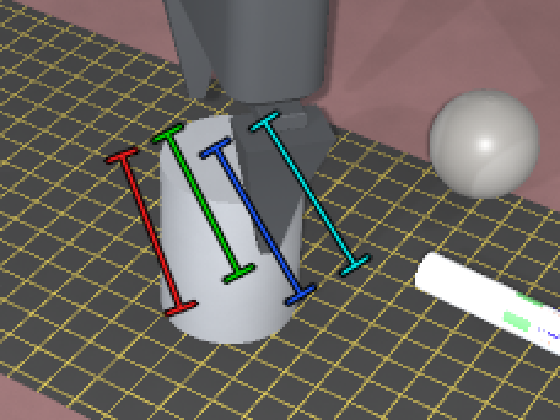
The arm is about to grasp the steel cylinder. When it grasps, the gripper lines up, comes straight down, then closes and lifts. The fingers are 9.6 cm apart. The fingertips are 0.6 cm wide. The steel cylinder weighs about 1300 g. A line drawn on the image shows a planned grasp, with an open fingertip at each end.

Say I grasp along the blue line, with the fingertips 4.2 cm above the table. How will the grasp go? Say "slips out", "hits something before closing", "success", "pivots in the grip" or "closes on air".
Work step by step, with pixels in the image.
Open fingertips: [215, 147] and [300, 294]
Way in: clear.
The fingers overlap it by 2.9 cm from their tips.
Width at the pads: 5.5 cm
Once gripped, the pads press on it head-on.
Weight: about 1300 g
Center of mass: [230, 230], 0.9 cm horizontally from the middle of where it's gripped
The pads can hold that.
Answer: success
